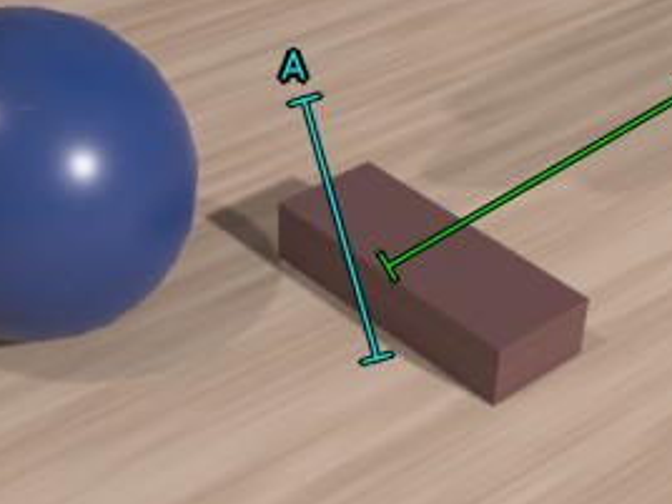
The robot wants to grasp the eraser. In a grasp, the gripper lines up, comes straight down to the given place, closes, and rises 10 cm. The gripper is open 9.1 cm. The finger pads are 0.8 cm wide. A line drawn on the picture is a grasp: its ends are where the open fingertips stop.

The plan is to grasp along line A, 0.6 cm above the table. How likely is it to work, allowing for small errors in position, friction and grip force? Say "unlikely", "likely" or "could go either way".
unlikely
